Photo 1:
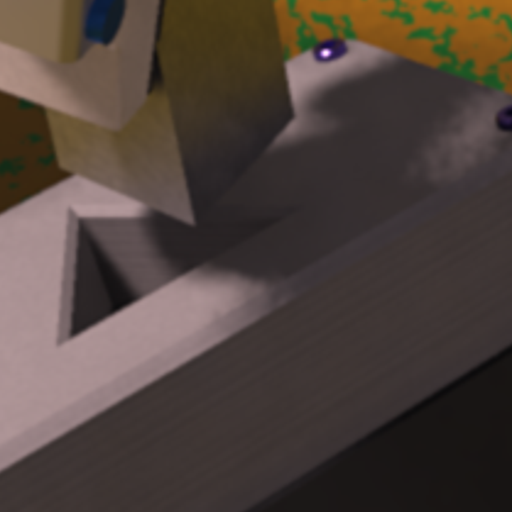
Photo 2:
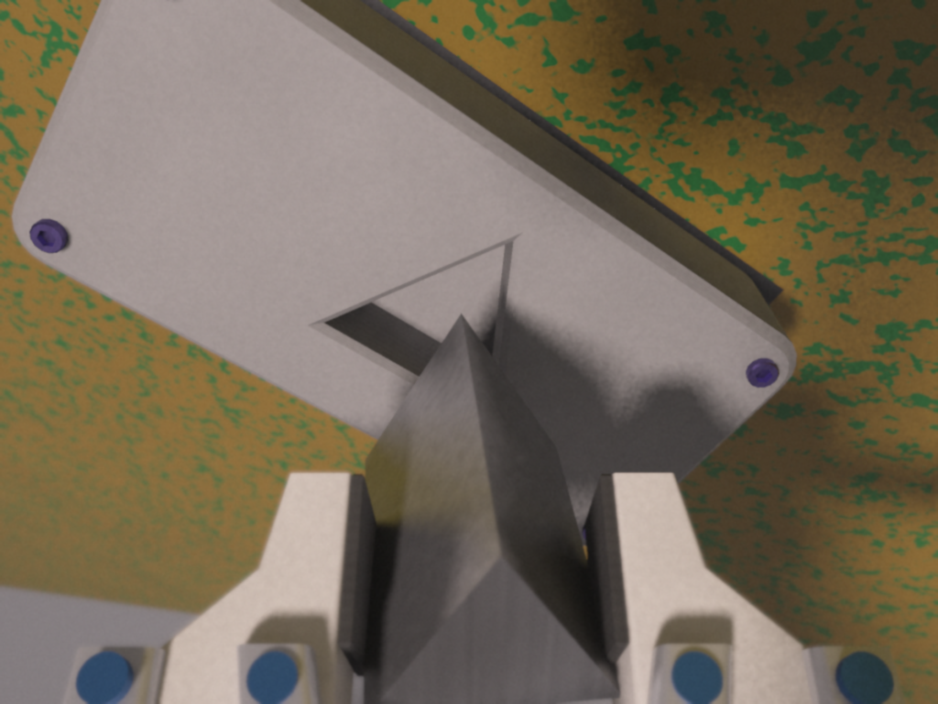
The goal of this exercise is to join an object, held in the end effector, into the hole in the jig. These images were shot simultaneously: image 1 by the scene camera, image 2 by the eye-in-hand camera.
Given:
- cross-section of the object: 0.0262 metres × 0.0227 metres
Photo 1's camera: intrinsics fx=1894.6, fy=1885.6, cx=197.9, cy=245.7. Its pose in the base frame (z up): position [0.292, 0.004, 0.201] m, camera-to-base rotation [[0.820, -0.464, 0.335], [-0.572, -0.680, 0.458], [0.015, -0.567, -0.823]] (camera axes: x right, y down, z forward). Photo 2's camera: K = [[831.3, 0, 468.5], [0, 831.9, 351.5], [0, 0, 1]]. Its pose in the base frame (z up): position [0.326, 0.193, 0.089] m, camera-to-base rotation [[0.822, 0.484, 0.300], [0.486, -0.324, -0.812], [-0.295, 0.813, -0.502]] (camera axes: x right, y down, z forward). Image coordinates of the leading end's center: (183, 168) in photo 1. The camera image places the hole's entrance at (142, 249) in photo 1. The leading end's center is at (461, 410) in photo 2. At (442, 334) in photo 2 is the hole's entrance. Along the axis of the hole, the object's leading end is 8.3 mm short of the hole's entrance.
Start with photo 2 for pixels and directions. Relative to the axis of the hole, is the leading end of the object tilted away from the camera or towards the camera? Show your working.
Leading end at (461, 410)
30 mm back along its center line: (487, 597)
If it were straight, that would be at (459, 586)
The difference has a component of 12.2 px away from the camera
At about 6.93 px/mm, that's 12.2 / 6.93 = 1.8 mm
Its rear end leans asin(1.8 / 30) = 3° that way, so its leading end points towards the camera
So: towards
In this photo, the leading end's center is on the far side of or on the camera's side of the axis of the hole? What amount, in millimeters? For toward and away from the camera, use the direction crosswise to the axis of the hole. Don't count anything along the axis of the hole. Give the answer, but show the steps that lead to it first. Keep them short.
Photo 2: leading end at (461, 410), hole at (442, 334)
Photo 1: leading end at (183, 168), hole at (142, 249)
Let g be the gap along the axis, d the offset away from photo 2's camera, and s the offset to the right in photo 2
s ≈ 2.8 mm
In photo 2 it looks 9.7 mm out along the axis: 0.51 g + 0.86 d - 0.02 s = 9.7
In photo 1 it looks 6.7 mm out along the axis: 0.89 g - 0.28 d + 0.37 s = 6.7
Solving: g = 8.4 mm, d = 6.4 mm
So: 6.4 mm to the far side
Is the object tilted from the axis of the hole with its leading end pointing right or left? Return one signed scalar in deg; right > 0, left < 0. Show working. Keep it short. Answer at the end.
Leading end at (461, 410)
30 mm back along its center line: (487, 597)
If it were straight, that would be at (459, 586)
The difference has a component of 29.2 px right
At about 9.91 px/mm, that's 29.2 / 9.91 = 2.9 mm
Its rear end leans asin(2.9 / 30) = 6° that way, so its leading end points left
So: -6
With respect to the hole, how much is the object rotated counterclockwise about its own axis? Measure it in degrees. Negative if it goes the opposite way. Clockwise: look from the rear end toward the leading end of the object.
35
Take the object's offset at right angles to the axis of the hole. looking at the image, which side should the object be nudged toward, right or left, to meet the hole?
left
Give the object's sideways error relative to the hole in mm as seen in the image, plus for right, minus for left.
+2.8 mm
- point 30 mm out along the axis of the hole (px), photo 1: (54, 0)
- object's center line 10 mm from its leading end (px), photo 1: (164, 81)
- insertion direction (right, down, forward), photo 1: [0.28, 0.84, 0.47]
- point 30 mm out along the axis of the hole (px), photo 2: (435, 481)
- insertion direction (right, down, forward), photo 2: [0.00, -0.53, 0.85]
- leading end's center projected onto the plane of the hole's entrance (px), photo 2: (462, 375)
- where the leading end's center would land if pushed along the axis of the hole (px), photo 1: (205, 234)
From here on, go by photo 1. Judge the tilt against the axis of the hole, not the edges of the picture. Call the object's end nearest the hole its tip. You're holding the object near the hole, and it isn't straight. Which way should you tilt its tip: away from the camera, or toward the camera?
away
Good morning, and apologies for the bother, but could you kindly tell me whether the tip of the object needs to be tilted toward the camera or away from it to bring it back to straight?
Away
